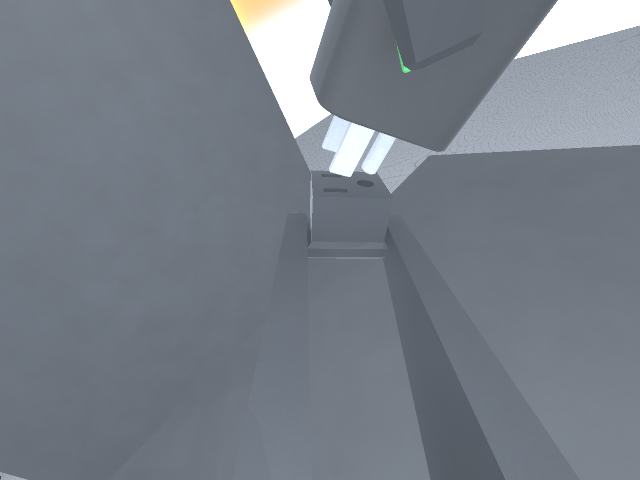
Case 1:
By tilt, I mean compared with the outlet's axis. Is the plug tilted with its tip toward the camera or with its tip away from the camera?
It's tilted 7° with its tip away from the camera.

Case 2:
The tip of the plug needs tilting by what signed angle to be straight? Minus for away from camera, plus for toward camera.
+7°

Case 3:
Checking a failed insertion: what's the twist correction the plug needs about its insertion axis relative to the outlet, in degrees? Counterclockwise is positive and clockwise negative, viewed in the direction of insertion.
-8°

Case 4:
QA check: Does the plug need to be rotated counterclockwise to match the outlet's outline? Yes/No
No

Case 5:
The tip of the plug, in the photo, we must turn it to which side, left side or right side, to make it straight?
right

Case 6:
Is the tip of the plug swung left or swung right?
It's swung left.

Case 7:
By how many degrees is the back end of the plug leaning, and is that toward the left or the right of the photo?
19°, toward the right.

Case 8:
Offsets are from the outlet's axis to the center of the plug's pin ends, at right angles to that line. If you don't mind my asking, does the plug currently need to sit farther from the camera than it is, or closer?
farther
